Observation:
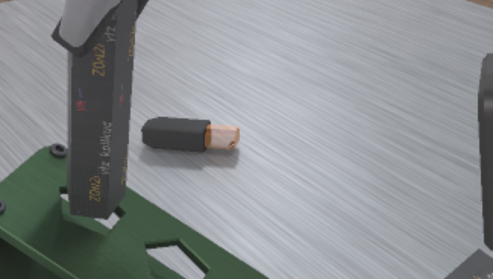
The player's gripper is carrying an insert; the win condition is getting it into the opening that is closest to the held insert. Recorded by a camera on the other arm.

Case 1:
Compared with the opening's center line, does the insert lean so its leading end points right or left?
right
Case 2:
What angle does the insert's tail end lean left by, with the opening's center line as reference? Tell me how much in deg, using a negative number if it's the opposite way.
16
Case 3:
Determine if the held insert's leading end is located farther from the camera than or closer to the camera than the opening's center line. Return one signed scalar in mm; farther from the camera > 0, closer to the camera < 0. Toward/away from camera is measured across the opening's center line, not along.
0.2
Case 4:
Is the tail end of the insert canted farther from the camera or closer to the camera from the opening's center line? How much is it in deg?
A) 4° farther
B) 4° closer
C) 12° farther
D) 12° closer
D
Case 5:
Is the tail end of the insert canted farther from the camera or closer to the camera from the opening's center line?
closer
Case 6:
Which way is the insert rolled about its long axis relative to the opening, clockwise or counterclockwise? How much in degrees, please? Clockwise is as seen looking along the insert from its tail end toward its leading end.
0°
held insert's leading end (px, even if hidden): (94, 200)
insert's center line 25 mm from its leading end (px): (95, 145)
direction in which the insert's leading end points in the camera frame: [-0.10, 0.79, 0.61]
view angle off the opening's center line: 51°
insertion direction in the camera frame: [-0.42, 0.80, 0.44]
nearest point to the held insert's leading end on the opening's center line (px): (93, 200)
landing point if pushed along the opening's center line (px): (90, 207)
